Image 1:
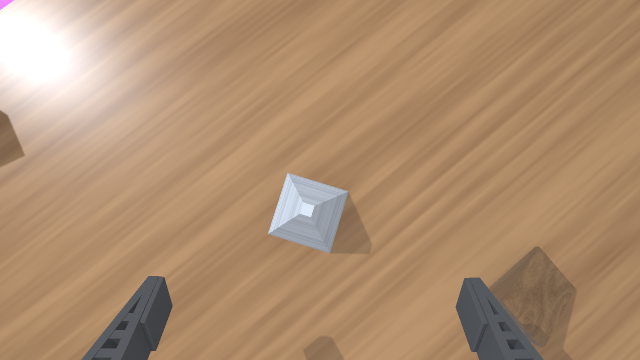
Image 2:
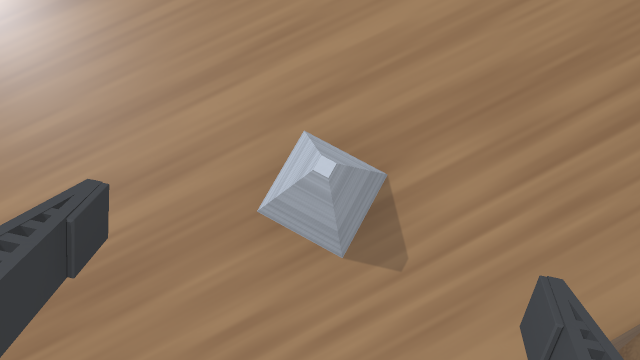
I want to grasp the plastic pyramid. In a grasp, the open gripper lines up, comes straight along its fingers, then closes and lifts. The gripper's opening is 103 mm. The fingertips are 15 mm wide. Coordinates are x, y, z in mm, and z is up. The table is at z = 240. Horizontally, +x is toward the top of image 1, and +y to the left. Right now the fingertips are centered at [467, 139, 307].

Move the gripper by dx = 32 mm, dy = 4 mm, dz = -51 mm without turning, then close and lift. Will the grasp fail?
No
